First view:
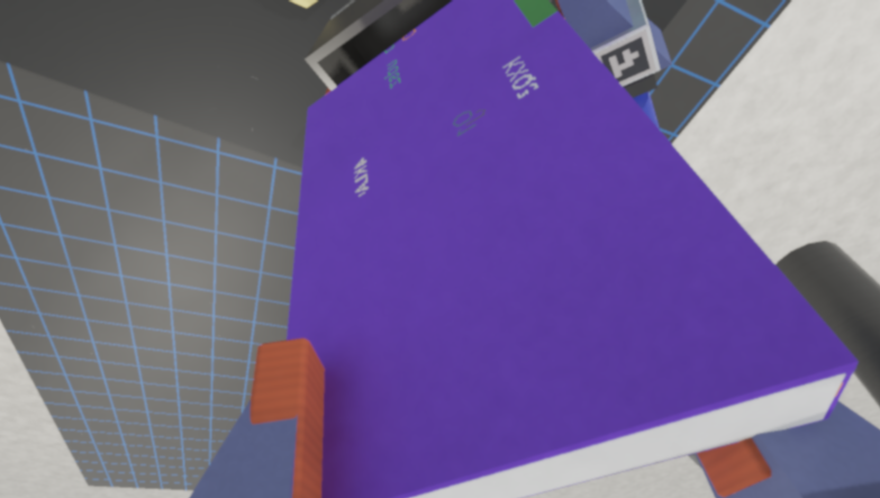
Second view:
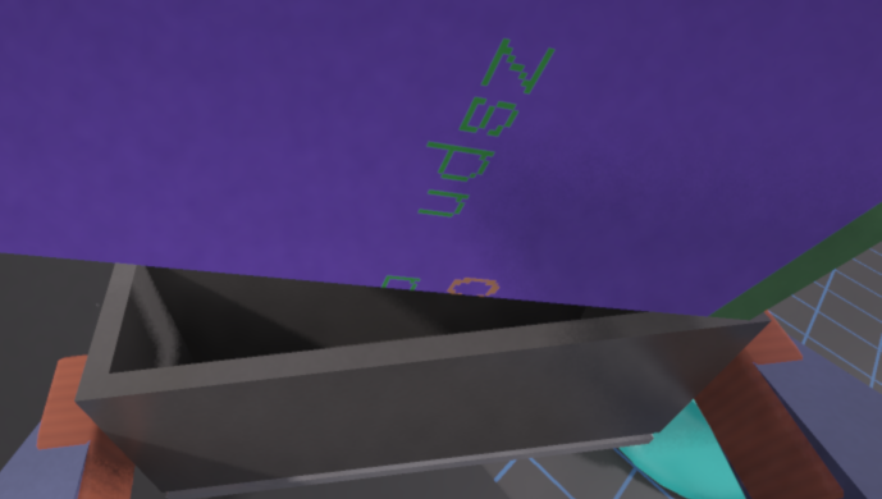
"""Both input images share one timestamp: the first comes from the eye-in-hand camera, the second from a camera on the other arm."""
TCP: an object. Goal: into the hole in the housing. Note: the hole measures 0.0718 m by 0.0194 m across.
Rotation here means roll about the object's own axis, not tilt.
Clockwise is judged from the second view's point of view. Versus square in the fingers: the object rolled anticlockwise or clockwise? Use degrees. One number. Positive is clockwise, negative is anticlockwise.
-28.5
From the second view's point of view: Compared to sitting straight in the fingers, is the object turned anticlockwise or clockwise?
anticlockwise
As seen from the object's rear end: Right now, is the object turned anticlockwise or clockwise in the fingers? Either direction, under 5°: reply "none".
anticlockwise
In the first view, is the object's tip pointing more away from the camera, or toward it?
away
